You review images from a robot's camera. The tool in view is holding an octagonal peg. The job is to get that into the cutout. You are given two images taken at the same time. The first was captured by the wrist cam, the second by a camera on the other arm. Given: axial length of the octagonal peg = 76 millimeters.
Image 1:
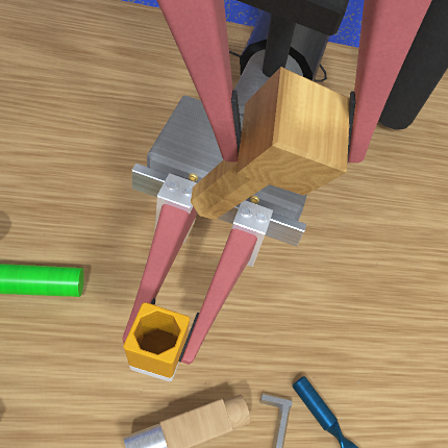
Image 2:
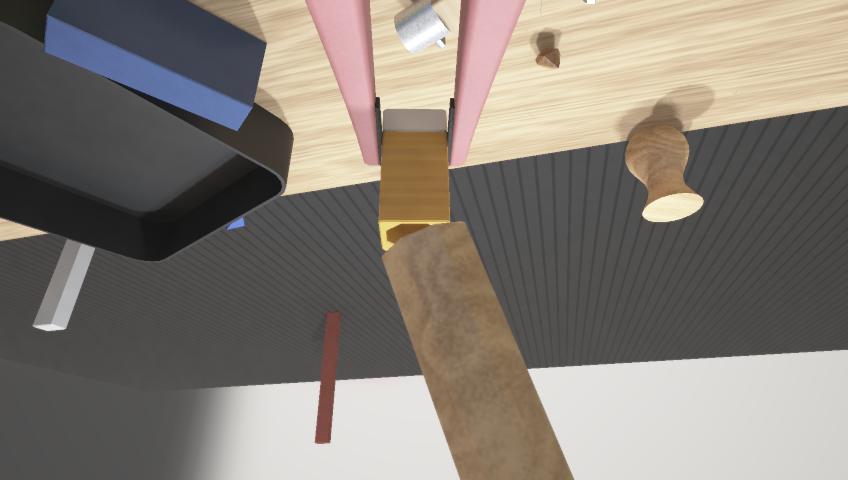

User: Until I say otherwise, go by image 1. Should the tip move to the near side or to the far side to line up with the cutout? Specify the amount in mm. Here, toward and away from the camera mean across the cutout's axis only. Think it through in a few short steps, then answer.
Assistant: Image 1: tip at (209,200), cutout at (157,331)
Image 2: tip at (425,242), cutout at (414,237)
Let g be the gap along the axis, d the offset away from image 1's camera, and s the offset to the right in image 1
s ≈ 15.6 mm
In image 1 it looks 48.9 mm out along the axis: 0.27 g + 0.95 d - 0.14 s = 48.9
In image 2 it looks 0.9 mm out along the axis: 0.9 g - 0.42 d - 0.12 s = 0.9
Solving: g = 24.9 mm, d = 46.7 mm
Answer: 46.7 mm to the near side
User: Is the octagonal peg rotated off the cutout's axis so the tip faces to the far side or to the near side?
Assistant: Far side
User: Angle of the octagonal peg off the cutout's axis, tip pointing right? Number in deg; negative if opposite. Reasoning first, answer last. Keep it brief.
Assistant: Tip at (209,200)
50 mm back along its center line: (269,154)
If it were straight, that would be at (222,115)
The difference has a component of 49.7 px right
At about 3.31 px/mm, that's 49.7 / 3.31 = 15.0 mm
Its tail end leans asin(15.0 / 50) = 17° that way, so its tip points left
Answer: -17
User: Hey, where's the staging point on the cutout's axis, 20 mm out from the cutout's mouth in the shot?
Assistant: (156,316)
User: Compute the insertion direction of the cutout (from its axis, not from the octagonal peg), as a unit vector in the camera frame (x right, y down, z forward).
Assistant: [-0.25, 0.42, 0.87]
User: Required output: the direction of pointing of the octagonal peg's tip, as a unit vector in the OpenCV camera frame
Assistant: [-0.53, 0.19, 0.83]
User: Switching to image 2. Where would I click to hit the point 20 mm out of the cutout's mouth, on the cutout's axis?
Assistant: (414,303)
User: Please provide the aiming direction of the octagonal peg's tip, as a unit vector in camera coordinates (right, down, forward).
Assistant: [-0.35, -0.89, 0.31]
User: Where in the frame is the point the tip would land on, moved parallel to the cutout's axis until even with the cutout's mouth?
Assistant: (424,127)
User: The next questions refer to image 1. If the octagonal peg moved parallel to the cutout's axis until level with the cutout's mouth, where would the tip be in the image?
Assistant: (205,229)
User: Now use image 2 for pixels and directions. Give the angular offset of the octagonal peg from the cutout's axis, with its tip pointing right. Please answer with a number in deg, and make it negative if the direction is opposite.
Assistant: -20
